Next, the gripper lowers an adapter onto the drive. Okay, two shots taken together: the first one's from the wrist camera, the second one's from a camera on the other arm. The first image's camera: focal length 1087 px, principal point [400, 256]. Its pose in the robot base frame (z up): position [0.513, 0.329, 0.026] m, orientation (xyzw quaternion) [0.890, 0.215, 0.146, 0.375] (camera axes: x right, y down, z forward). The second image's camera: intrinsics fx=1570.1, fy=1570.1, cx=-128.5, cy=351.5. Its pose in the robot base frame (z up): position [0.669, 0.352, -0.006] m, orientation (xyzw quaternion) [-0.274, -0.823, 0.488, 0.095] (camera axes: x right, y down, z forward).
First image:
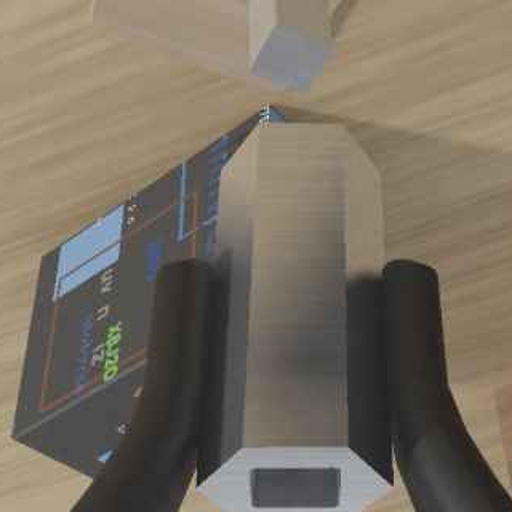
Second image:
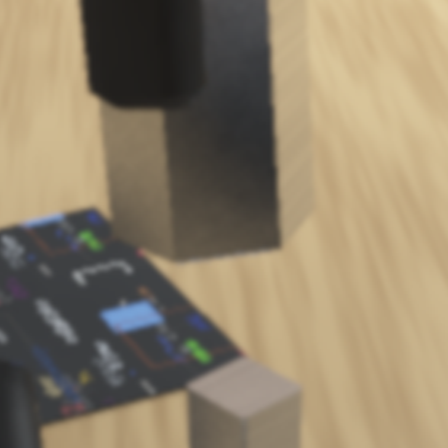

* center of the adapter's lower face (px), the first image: [301, 170]
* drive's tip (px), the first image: [291, 60]
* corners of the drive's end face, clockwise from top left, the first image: [275, 24], [334, 47], [305, 94], [248, 72]
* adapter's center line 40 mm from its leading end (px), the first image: [296, 428]
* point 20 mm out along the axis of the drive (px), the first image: [295, 150]
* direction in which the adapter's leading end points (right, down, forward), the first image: [-0.04, -0.79, 0.62]
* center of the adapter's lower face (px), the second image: [213, 225]
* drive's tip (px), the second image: [244, 386]
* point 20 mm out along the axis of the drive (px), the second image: [246, 229]
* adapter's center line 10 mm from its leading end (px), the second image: [206, 138]
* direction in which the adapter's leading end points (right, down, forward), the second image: [0.16, 0.89, 0.43]
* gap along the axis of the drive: 20 mm
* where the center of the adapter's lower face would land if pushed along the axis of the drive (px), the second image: [213, 384]
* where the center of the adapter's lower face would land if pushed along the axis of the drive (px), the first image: [296, 78]

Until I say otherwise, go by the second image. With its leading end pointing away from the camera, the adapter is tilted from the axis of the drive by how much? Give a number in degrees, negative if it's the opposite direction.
-4

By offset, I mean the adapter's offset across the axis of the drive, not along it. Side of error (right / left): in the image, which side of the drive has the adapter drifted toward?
Left

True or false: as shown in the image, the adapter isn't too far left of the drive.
False

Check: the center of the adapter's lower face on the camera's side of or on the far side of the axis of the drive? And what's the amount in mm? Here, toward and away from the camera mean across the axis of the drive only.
0 mm

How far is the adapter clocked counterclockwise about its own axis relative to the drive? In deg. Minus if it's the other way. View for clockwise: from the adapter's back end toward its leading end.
26

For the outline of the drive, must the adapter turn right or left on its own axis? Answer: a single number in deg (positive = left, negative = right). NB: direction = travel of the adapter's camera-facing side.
26

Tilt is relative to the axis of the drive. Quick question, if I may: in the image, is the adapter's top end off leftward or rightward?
It is off 4° leftward.

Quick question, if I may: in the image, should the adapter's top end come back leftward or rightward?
It should come back 4° rightward.
